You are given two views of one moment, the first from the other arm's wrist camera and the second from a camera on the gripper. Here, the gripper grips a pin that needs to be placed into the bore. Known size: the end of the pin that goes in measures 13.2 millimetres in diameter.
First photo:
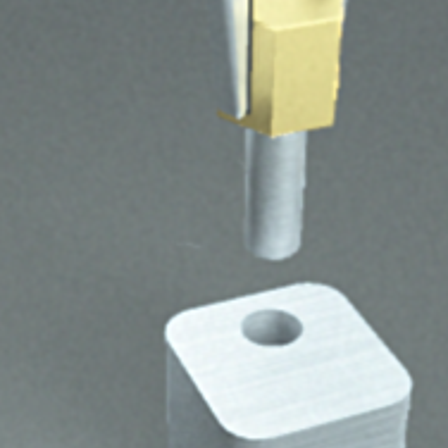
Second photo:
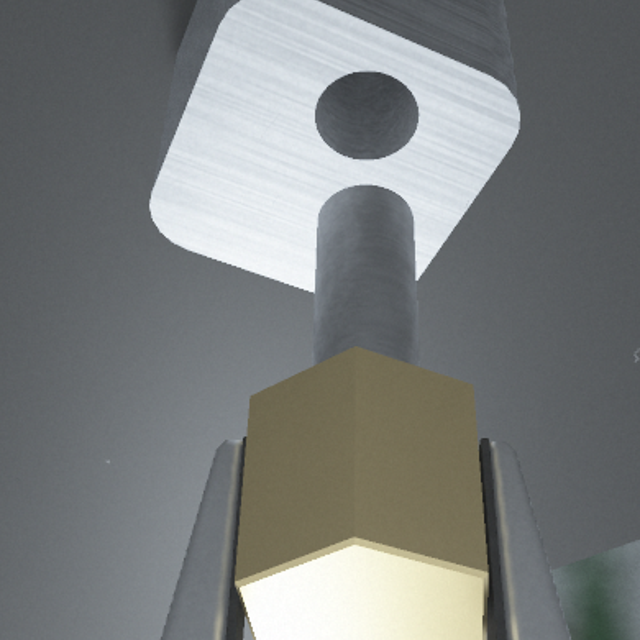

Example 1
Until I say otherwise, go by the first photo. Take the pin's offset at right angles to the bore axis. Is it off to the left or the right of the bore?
left
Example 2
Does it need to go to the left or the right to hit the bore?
right
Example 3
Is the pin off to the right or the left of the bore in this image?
The left
